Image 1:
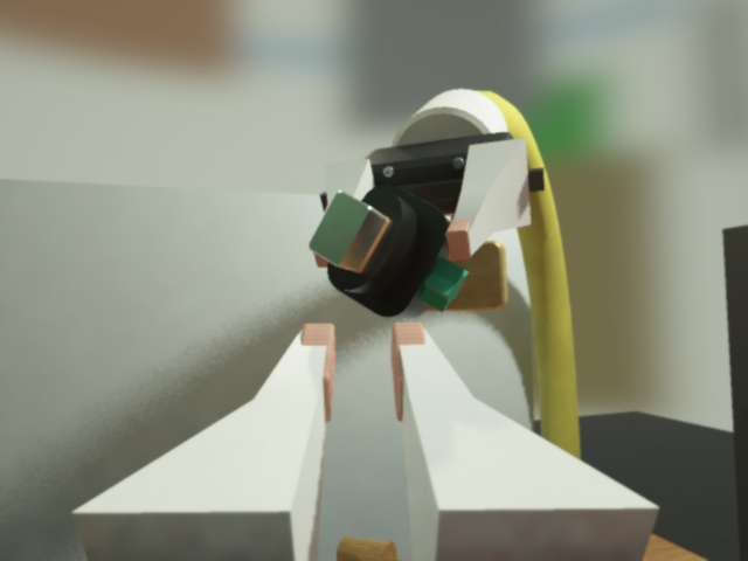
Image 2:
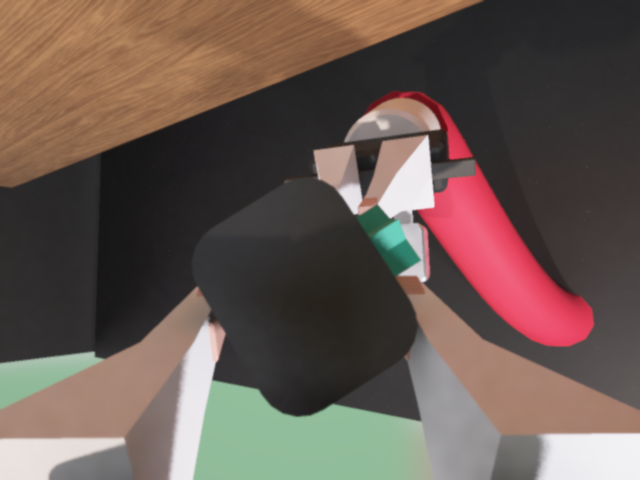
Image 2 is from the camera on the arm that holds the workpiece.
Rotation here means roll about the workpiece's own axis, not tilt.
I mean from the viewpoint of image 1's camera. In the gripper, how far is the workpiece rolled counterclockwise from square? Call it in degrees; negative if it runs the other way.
-32
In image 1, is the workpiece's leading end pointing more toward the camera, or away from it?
toward
